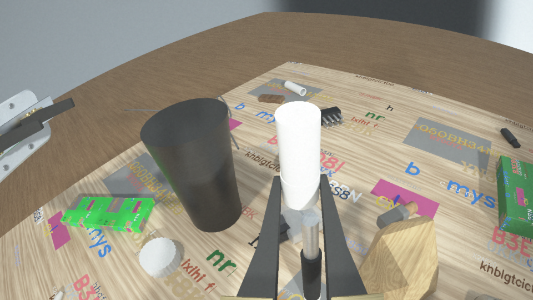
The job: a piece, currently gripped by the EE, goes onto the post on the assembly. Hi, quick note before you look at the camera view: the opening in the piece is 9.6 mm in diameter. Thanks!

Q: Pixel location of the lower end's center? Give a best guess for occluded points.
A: [300, 195]

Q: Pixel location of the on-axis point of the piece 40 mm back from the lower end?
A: [298, 126]

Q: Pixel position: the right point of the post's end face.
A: [318, 218]

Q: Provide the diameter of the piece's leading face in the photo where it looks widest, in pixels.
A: 37 px

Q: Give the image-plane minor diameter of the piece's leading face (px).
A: 28 px

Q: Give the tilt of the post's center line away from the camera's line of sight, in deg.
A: 39 deg

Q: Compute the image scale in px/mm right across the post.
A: 2.0

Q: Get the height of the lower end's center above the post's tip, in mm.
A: 17.8 mm

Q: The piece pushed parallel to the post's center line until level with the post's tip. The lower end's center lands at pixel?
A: [302, 219]

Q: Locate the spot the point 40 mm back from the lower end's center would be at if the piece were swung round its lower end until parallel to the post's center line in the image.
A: [294, 122]

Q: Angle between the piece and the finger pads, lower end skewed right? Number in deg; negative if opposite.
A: 0

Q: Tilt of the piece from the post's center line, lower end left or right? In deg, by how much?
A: Left, 2 deg

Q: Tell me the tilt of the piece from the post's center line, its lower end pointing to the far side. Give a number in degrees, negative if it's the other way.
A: 5

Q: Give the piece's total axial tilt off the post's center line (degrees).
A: 5 deg
